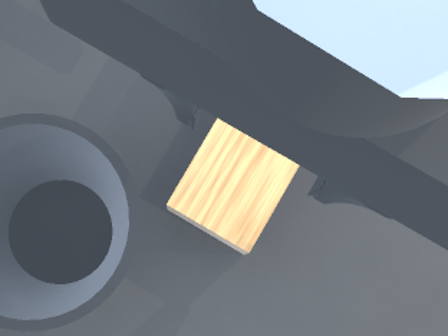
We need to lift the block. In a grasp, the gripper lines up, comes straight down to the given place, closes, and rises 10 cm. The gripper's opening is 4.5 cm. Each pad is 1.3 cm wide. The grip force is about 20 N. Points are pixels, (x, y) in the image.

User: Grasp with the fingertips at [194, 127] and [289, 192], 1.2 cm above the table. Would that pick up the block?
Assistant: Yes.
